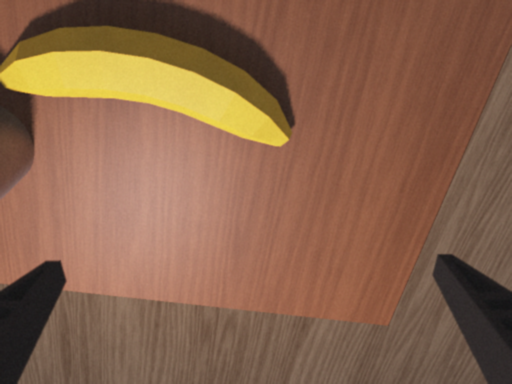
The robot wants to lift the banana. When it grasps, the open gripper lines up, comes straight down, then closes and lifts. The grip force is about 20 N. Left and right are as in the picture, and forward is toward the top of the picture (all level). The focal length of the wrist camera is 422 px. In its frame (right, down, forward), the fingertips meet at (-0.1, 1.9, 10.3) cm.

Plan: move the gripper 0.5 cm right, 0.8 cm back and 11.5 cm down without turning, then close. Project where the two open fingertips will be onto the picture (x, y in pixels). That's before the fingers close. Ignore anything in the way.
(165, 132) and (349, 130)

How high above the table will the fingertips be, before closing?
1.6 cm

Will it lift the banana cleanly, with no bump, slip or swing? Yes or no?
No
